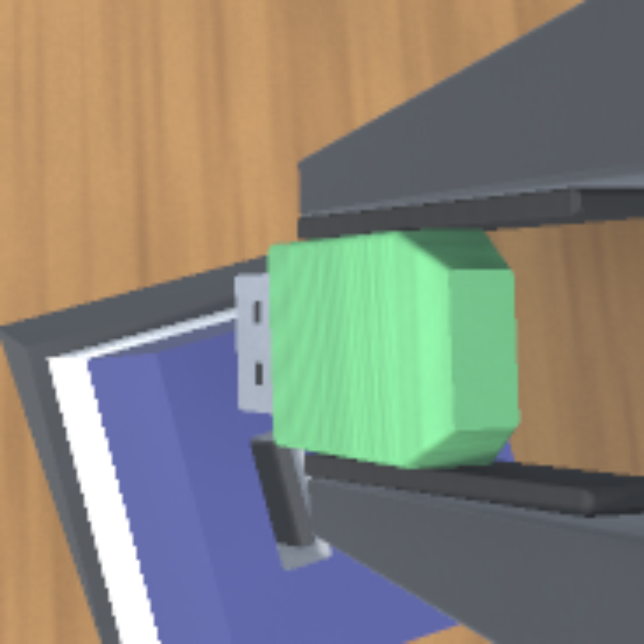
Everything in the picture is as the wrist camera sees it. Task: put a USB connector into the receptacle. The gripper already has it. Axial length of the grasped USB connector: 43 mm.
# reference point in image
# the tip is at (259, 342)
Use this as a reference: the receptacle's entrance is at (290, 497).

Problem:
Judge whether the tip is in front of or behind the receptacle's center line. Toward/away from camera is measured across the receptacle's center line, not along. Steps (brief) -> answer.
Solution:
Tip at (259, 342), receptacle at (290, 497)
Gap along the axis ≈ 2.2 mm
Pushed straight in, it lands at (250, 342)
Its miss has a component of 39.0 px toward the viewer
Scale that way ≈ 10.35 px/mm
Offset = 39.0 / 10.35 = 3.8 mm
Answer: in front
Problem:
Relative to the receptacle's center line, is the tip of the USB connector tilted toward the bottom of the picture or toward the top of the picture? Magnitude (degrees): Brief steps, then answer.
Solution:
Tip at (259, 342)
30 mm back along its center line: (402, 346)
If it were straight, that would be at (408, 327)
The difference has a component of 18.7 px toward the bottom of the picture
At about 13.46 px/mm, that's 18.7 / 13.46 = 1.4 mm
Its rear end leans asin(1.4 / 30) = 3° that way, so its tip points toward the top of the picture
Answer: 3° up
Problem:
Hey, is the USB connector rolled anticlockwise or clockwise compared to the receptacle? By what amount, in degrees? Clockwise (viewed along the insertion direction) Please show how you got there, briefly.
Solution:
Across its tip, its midline runs from (257, 275) to (261, 409)
Matched to the receptacle, that would run from (243, 277) to (275, 407)
So it's rolled about 13° clockwise
Answer: 13° clockwise
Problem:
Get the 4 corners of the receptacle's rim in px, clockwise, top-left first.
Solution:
(248, 438), (296, 424), (332, 556), (283, 571)
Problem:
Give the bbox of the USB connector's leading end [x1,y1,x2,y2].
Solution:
[233, 274, 285, 410]
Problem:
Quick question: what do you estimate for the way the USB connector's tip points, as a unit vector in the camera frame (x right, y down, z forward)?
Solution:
[-0.23, 0.06, 0.97]
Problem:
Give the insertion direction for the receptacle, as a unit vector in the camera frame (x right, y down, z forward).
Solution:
[-0.24, 0.11, 0.96]
